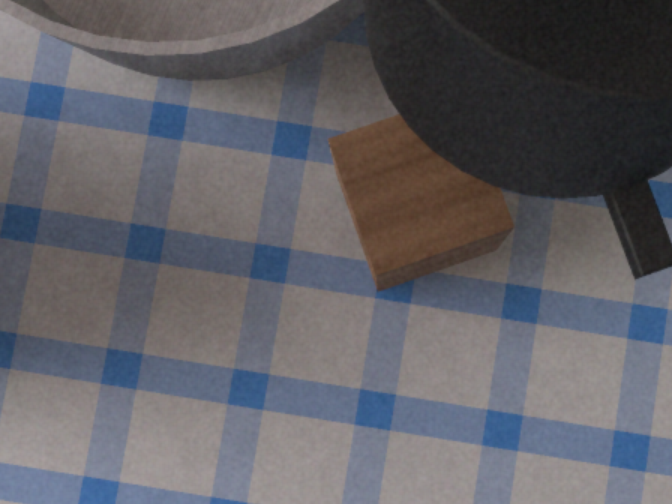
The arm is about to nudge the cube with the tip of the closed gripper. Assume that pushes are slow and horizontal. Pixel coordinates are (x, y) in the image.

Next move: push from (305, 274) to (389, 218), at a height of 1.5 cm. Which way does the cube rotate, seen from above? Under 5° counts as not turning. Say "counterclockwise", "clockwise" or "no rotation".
no rotation
